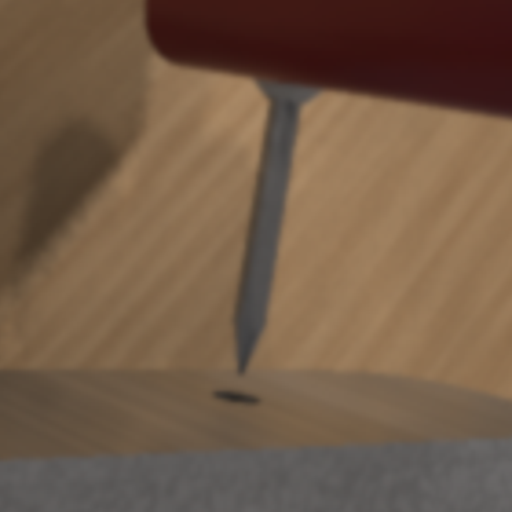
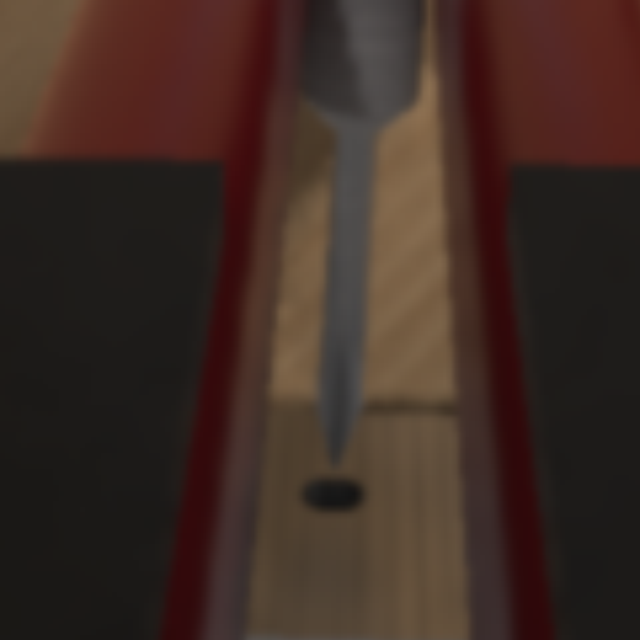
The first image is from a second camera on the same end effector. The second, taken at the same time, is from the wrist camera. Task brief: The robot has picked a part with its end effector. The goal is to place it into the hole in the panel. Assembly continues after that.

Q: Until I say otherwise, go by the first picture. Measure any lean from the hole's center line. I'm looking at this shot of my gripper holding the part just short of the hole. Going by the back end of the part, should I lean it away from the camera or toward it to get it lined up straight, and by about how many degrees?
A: Toward the camera, 1.7°

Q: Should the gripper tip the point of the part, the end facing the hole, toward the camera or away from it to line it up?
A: Away from it
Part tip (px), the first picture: (240,374)
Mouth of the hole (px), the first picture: (236,397)
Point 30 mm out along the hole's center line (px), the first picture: (292,44)
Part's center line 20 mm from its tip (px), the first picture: (279,137)
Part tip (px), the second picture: (334,467)
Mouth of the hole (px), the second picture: (333,494)
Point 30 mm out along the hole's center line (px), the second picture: (351,50)
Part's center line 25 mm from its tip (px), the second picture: (360,95)
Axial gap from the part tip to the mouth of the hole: 1.9 mm
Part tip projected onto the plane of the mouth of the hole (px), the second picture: (333,494)
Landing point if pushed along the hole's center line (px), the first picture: (237,397)
